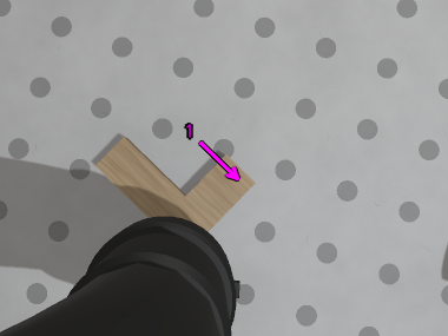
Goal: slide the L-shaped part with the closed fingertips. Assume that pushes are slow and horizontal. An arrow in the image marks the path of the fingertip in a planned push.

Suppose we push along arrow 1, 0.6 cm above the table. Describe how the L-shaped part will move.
It slides, and turns clockwise by about 25° (seen from above).
